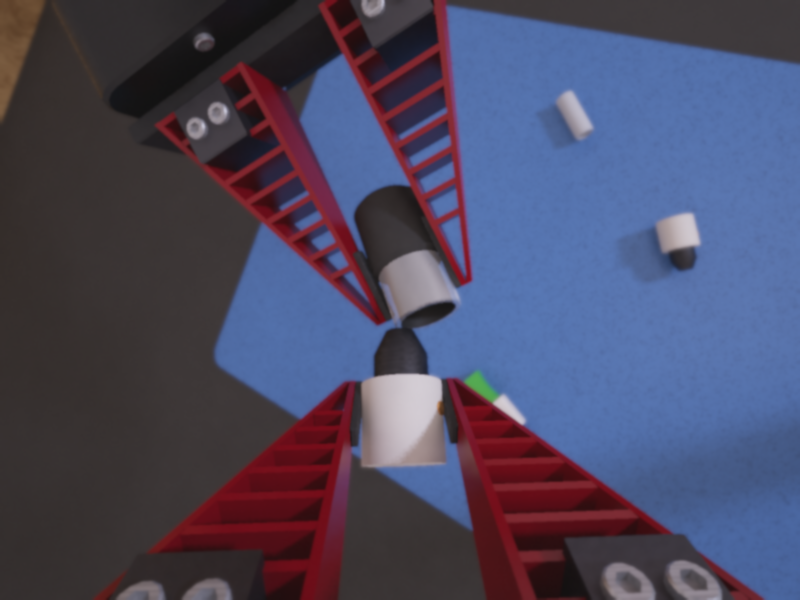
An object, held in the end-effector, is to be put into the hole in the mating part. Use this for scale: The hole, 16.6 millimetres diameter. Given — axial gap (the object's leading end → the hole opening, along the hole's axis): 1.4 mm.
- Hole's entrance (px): (428, 315)
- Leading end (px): (399, 332)
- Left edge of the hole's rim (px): (402, 325)
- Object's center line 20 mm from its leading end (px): (402, 400)
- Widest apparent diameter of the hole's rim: 56 px
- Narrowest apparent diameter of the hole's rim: 18 px
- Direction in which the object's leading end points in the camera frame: [-0.03, -0.92, 0.39]
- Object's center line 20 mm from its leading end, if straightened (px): (422, 396)
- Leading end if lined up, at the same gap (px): (430, 320)
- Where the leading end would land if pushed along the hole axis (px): (398, 327)
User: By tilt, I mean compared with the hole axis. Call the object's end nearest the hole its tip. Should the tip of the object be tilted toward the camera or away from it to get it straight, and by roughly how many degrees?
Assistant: Toward the camera, 3°
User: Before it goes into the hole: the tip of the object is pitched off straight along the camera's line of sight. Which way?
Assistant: Away from the lens
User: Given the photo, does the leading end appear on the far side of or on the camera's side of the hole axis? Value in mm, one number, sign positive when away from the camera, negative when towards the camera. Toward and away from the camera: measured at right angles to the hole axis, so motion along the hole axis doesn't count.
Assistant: 0.8
